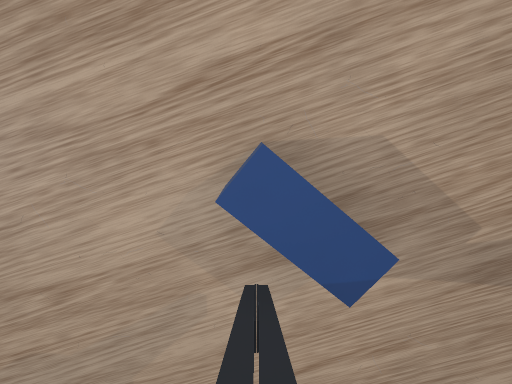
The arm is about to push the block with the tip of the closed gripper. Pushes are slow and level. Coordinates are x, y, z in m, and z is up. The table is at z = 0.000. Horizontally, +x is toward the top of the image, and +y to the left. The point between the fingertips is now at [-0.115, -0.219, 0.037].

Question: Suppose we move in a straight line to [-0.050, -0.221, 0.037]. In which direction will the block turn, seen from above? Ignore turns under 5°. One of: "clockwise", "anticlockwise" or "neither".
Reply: clockwise

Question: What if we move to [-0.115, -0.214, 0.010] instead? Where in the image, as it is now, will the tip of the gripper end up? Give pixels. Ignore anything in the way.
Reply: [248, 272]

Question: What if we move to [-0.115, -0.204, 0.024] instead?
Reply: [232, 285]

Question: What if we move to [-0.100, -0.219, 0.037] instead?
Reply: [256, 274]
